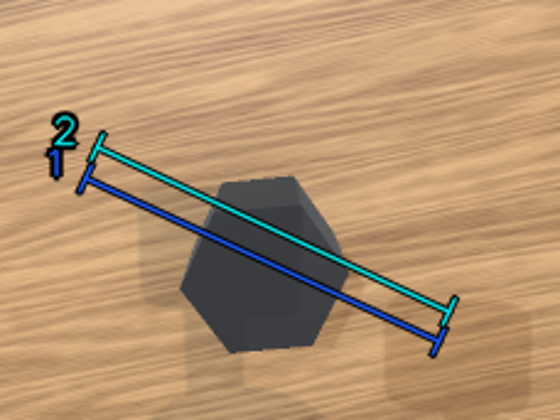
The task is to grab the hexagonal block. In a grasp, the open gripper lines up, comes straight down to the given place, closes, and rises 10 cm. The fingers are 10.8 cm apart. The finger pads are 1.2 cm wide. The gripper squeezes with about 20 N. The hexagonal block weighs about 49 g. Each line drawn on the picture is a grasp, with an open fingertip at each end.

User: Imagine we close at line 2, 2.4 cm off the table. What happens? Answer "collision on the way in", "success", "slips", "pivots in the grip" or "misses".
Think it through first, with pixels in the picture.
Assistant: Open fingertips: (97, 147) and (448, 311)
Way in: clear.
The fingers overlap it by 2.0 cm from their tips.
Width at the pads: 3.7 cm
Once gripped, the pads press on it head-on.
Weight: about 49 g
Center of mass: (263, 258), 0.9 cm horizontally from the middle of where it's gripped
The pads can hold that.
Answer: success
